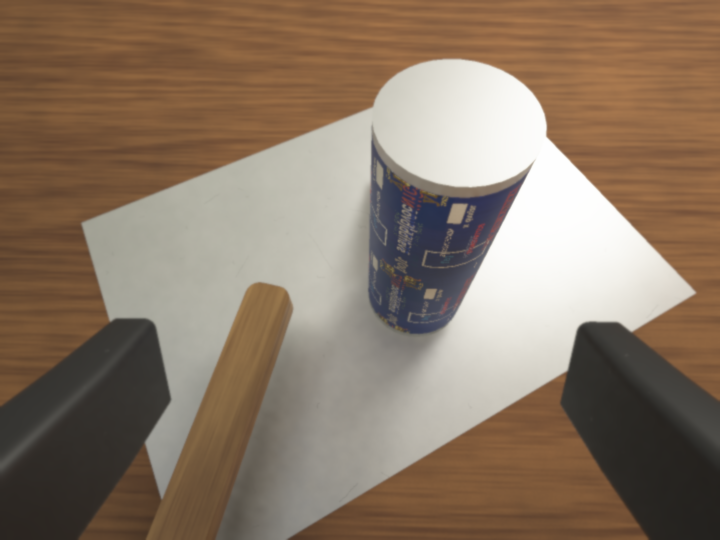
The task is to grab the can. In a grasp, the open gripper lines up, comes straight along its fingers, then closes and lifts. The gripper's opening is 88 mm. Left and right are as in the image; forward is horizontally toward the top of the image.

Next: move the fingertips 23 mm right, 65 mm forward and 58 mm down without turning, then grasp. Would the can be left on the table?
No.

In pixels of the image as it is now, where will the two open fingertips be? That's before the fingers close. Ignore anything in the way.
(312, 242) and (530, 244)

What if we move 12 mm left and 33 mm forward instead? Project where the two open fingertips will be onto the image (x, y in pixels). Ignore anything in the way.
(144, 235) and (492, 237)

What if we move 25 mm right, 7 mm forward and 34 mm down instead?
(300, 368) and (600, 371)

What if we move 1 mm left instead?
(161, 363) and (565, 367)

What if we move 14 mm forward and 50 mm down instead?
(233, 361) and (496, 364)
